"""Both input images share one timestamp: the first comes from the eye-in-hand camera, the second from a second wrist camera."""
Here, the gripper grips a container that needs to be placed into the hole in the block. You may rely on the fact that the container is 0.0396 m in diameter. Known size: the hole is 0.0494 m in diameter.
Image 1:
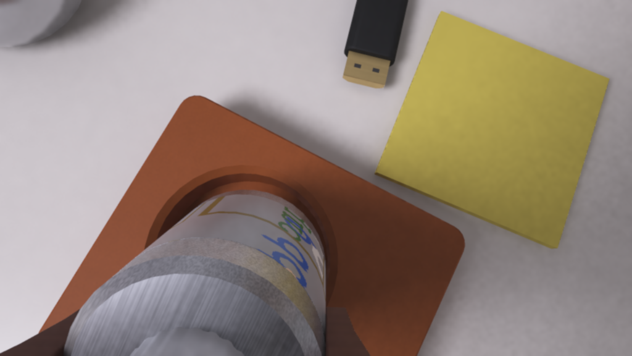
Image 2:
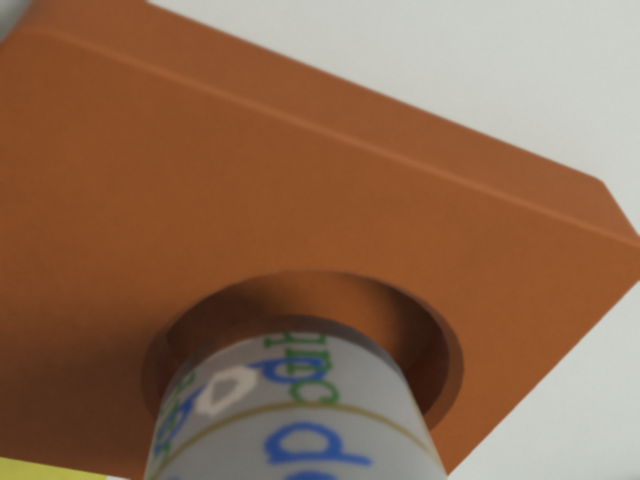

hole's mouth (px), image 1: [241, 259]
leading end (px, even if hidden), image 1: [249, 263]
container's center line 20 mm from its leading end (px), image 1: [234, 294]
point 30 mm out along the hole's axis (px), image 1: [225, 255]
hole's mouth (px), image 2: [304, 388]
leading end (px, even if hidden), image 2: [287, 424]
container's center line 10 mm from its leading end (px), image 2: [291, 463]
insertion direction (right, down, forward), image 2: [-0.07, -0.63, 0.77]
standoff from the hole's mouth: 7.5 mm
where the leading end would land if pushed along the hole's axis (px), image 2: [286, 385]
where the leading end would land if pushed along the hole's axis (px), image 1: [251, 263]
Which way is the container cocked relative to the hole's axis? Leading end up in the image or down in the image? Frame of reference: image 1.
up
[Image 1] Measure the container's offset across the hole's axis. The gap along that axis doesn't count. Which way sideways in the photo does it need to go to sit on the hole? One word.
left
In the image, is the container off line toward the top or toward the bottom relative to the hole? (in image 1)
Toward the bottom
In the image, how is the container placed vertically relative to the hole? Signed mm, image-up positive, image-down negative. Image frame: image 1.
-1.1 mm
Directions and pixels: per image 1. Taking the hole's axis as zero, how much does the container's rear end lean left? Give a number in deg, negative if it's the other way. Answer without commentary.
4
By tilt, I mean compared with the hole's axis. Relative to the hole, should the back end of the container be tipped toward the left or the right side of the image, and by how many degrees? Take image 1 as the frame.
Toward the right side, 4 degrees
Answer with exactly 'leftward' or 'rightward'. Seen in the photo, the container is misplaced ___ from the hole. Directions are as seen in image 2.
leftward
